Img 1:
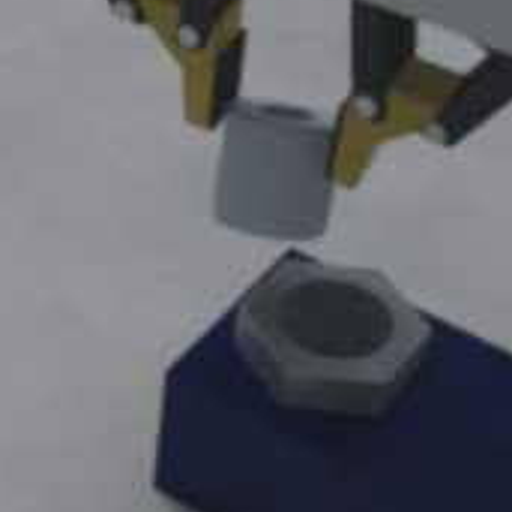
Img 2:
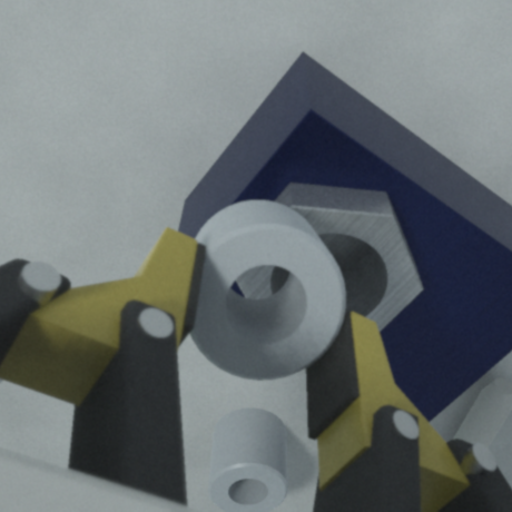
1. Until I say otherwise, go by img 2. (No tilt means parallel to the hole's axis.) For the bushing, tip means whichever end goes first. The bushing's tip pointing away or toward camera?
away

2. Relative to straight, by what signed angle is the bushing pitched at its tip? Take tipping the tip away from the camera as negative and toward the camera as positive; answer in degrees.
-20°

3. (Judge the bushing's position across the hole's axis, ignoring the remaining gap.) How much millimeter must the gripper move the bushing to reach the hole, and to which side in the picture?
15.1 mm to the right

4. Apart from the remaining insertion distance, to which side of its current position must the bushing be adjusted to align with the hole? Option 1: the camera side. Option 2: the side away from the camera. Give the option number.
2

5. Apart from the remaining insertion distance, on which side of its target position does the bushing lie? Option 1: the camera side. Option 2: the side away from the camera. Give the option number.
1

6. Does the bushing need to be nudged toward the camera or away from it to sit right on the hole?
Away from it

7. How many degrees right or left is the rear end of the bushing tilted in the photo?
6° right.

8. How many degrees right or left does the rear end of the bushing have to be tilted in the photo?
6° left.
